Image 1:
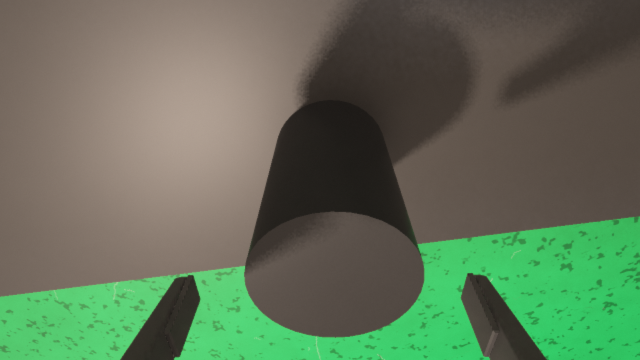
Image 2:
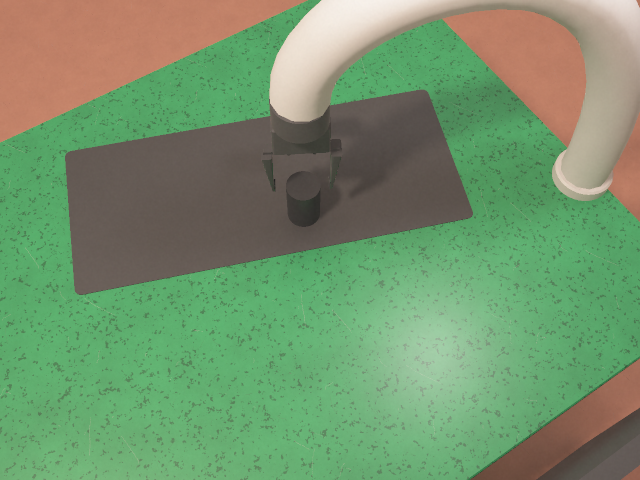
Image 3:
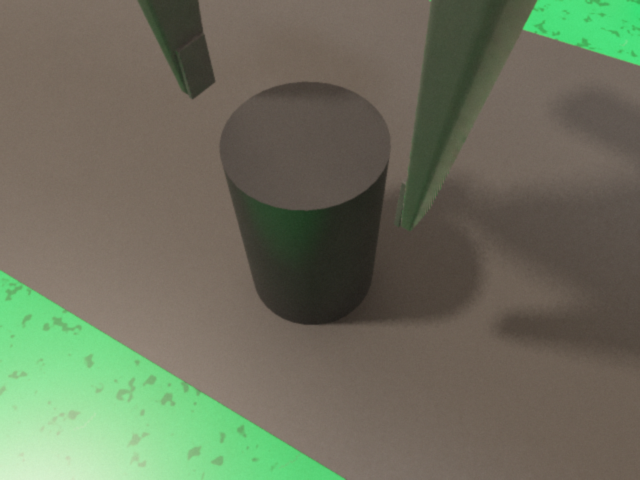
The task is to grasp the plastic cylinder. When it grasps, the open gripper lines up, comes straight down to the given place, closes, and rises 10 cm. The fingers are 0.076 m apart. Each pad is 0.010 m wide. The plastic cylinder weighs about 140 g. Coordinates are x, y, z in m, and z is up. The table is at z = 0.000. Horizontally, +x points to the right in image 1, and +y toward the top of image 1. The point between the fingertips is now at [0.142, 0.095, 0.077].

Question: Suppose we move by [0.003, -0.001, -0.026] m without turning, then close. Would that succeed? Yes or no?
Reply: Yes

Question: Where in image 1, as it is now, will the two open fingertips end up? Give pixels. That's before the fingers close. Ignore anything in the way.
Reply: [227, 230] and [446, 228]
